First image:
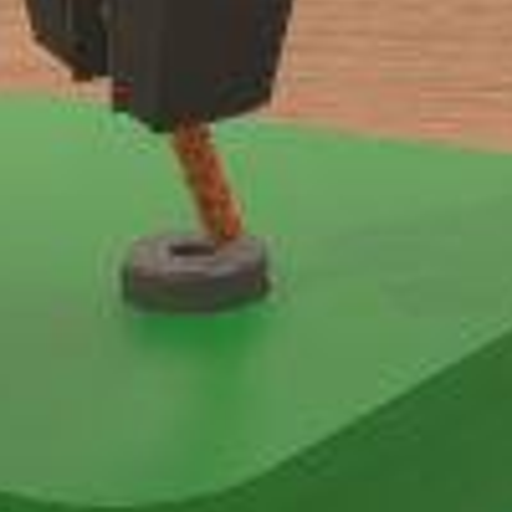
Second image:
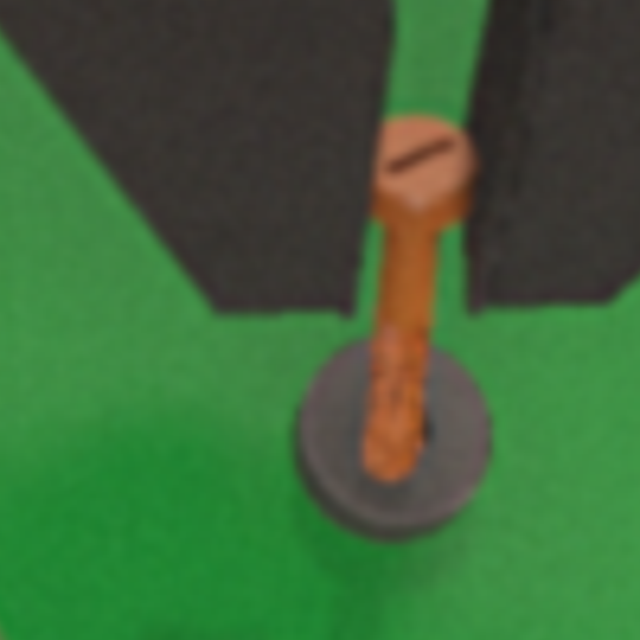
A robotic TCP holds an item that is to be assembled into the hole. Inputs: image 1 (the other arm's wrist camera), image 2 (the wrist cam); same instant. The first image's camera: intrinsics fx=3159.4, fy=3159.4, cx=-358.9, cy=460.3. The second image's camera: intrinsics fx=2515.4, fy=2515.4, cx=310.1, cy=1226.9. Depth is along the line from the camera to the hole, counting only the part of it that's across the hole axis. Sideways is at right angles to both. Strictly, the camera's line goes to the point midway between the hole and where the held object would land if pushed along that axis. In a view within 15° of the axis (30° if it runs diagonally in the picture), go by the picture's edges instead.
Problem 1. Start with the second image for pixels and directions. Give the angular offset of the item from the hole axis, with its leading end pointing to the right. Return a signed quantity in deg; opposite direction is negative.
17
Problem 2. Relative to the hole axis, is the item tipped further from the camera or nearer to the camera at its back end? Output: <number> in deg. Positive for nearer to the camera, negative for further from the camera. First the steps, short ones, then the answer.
Leading end at (390, 459)
20 mm back along its center line: (416, 179)
If it were straight, that would be at (484, 304)
The difference has a component of 80.5 px further from the camera
At about 19.42 px/mm, that's 80.5 / 19.42 = 4.1 mm
Its back end leans asin(4.1 / 20) = 12° that way, so its leading end points nearer to the camera
Final answer: -12
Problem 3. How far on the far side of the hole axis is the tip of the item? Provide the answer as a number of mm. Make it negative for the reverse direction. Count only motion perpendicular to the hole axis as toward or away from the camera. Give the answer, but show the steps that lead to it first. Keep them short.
The second image: leading end at (390, 459), hole at (399, 426)
The first image: leading end at (225, 235), hole at (193, 249)
Let g be the gap along the axis, d the offset away from the second image's camera, and s the offset to the right in the second image
s ≈ 0.5 mm
In the second image it looks -1.8 mm out along the axis: 0.43 g + 0.9 d = -1.8
In the first image it looks 0.9 mm out along the axis: 0.95 g + 0.04 d + 0.31 s = 0.9
Solving: g = 0.9 mm, d = -2.4 mm
Final answer: -2.4
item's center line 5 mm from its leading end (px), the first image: (206, 182)
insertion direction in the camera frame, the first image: [0.11, 0.93, 0.36]
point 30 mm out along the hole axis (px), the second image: (554, 167)
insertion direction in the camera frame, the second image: [-0.19, 0.07, 0.98]
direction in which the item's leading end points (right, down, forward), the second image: [-0.03, 0.39, 0.92]
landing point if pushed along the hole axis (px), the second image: (386, 465)
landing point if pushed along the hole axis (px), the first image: (225, 246)
